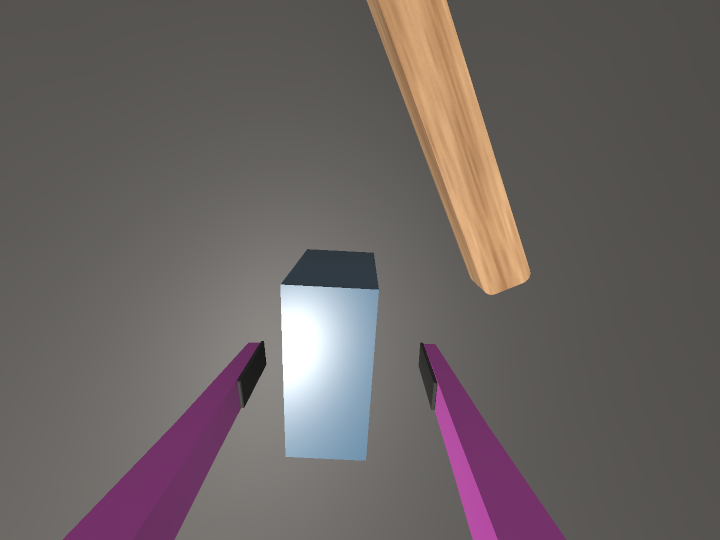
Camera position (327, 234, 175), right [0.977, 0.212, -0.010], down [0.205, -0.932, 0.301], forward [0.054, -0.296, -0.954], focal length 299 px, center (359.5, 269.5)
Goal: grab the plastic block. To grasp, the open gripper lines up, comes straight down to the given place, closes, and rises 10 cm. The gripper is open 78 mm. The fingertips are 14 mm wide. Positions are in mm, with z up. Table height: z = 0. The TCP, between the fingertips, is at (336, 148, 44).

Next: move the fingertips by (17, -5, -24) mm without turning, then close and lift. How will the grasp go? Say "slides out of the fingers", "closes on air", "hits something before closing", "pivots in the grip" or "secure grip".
hits something before closing

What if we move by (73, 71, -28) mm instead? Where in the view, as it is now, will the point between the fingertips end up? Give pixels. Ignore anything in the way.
(502, 236)

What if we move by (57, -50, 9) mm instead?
(427, 462)
